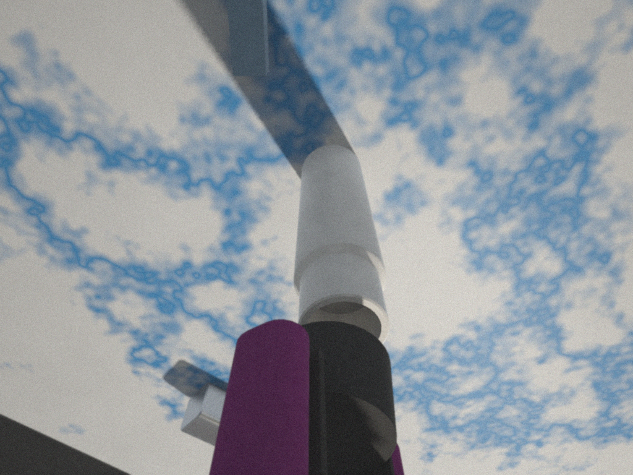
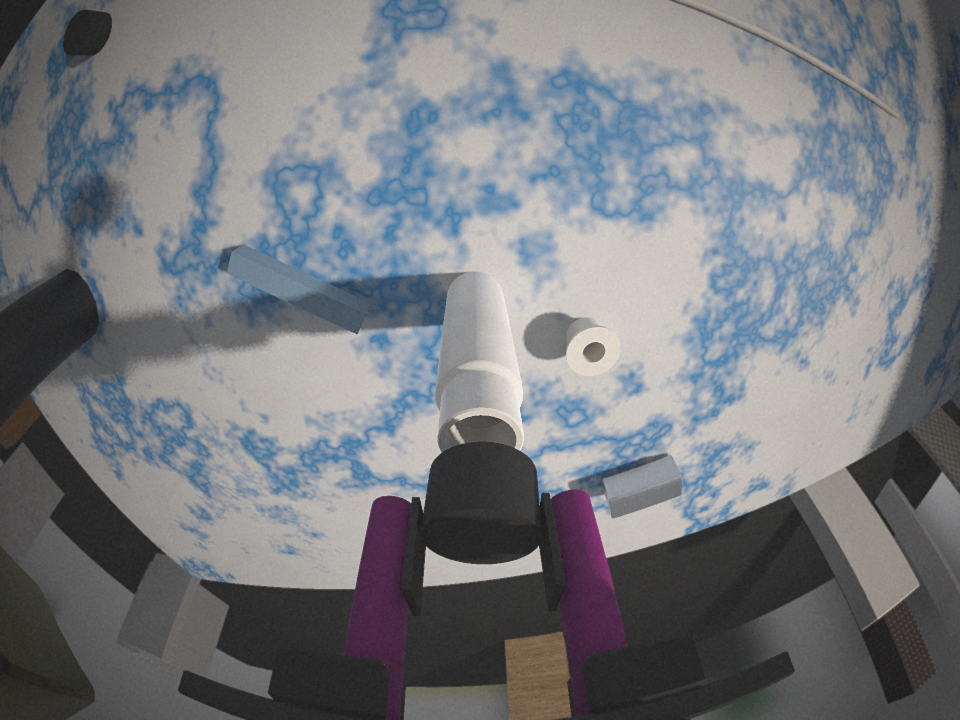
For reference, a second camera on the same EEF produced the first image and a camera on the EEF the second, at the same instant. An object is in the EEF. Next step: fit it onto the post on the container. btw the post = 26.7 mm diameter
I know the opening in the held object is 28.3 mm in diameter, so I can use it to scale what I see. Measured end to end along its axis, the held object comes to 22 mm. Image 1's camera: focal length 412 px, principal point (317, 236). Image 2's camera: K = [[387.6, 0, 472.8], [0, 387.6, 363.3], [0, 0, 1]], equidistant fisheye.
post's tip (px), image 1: (343, 330)
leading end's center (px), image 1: (331, 363)
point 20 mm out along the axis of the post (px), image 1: (348, 388)
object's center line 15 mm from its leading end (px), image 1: (328, 412)
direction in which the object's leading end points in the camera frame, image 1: [0.08, -0.52, 0.85]
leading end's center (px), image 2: (483, 476)
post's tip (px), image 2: (480, 442)
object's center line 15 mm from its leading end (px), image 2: (481, 519)
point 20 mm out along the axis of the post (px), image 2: (482, 493)
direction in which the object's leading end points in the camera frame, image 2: [0.04, -0.59, 0.81]
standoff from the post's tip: 10.0 mm
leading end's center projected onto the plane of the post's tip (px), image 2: (482, 452)
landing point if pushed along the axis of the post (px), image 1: (330, 336)
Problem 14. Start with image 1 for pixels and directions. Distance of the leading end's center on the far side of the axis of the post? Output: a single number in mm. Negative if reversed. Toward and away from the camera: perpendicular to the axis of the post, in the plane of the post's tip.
2.3
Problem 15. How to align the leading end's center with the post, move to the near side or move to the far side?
near side
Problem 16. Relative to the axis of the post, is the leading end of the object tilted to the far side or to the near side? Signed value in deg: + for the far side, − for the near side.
1.2
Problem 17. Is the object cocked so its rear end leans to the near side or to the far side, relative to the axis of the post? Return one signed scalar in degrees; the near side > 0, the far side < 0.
1.2
